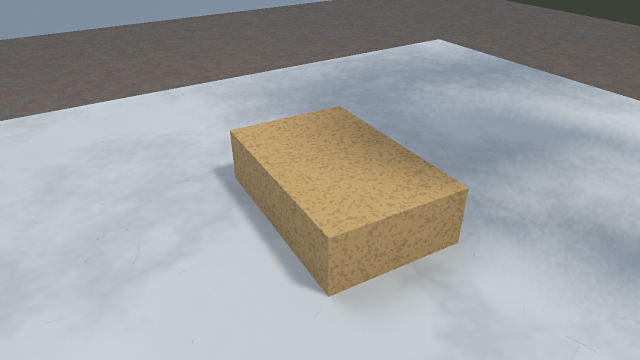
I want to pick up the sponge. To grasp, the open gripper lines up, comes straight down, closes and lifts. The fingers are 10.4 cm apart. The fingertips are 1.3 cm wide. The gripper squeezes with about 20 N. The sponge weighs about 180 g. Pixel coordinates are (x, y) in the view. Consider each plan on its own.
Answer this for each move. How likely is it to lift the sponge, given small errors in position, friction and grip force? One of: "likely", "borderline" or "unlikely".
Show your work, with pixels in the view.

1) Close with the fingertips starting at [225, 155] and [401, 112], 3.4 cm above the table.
Way in: clear.
Between the pads: nothing. They close 0.4 cm short of it.
Answer: unlikely

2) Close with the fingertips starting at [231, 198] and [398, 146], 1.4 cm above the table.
Way in: clear.
The fingers overlap it by 1.6 cm from their tips.
Width at the pads: 7.0 cm
Once gripped, the pads press on it head-on.
Weight: about 180 g
Center of mass: [335, 182], 1.6 cm horizontally from the middle of where it's gripped
The pads can hold that.
Answer: likely

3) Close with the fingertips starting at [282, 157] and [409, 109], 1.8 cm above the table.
Way in: a finger hits the sponge at [270, 135].
Answer: unlikely

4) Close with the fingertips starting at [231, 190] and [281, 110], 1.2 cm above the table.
Way in: clear.
The fingers overlap it by 1.8 cm from their tips.
They meet a corner or a slope.
That's too steep for friction to hold.
Answer: unlikely

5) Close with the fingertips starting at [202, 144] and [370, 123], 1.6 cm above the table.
Way in: clear.
The fingers overlap it by 1.4 cm from their tips.
They only catch its edge, so the first finger pushes it aside.
Answer: unlikely

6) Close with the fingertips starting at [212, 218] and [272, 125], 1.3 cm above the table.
Way in: clear.
The fingers overlap it by 1.8 cm from their tips.
They only catch its edge, so the first finger pushes it aside.
Answer: unlikely
